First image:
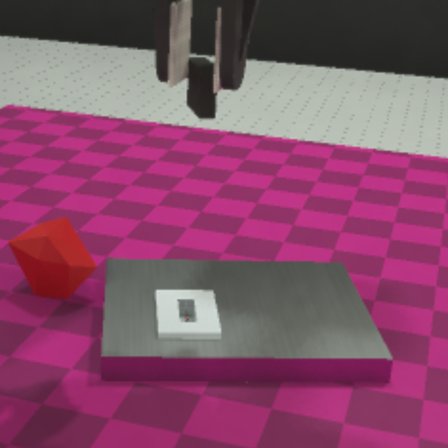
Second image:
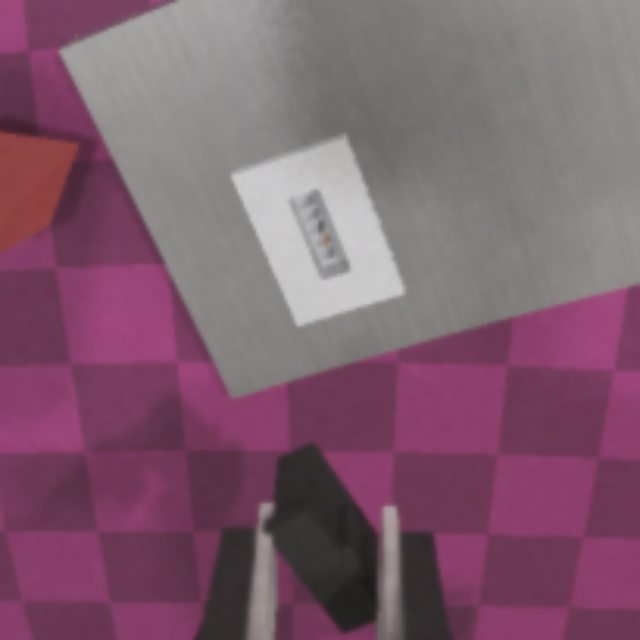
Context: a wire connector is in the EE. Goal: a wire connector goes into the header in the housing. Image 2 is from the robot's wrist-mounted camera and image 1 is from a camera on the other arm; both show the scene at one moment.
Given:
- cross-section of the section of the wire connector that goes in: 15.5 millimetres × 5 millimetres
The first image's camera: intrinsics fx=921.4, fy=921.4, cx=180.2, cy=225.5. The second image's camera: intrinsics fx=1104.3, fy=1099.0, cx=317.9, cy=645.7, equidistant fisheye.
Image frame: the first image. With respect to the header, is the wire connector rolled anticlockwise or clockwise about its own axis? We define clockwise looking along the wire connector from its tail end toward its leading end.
Anticlockwise

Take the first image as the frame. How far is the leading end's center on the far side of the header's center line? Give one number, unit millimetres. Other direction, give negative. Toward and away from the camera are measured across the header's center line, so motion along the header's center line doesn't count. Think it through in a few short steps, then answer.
The first image: leading end at (200, 112), header at (187, 310)
The second image: leading end at (328, 495), header at (320, 235)
Let g be the gap along the axis, d the offset away from the first image's camera, and s the offset to the right in the first image
s ≈ 1.2 mm
In the first image it looks 57.2 mm out along the axis: 0.89 g + 0.45 d = 57.2
In the second image it looks 30.1 mm out along the axis: 0.4 g - 0.87 d - 0.29 s = 30.1
Solving: g = 66.5 mm, d = -4.4 mm
So: -4.4

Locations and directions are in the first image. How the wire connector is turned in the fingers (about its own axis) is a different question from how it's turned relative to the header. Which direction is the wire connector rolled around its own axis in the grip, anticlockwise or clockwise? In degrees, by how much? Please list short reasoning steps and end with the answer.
Across its leading end, its midline runs from (192, 112) to (209, 111)
Square in the fingers, that would run from (192, 111) to (209, 113)
So it's rolled about 31° anticlockwise
So: 31° anticlockwise
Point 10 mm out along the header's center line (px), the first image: (188, 282)
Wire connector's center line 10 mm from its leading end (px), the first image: (202, 77)
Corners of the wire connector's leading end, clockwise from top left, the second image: (275, 457), (313, 439), (378, 533), (342, 548)
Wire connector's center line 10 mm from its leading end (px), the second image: (327, 550)
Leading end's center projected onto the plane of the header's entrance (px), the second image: (334, 257)
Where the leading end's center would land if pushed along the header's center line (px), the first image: (190, 317)
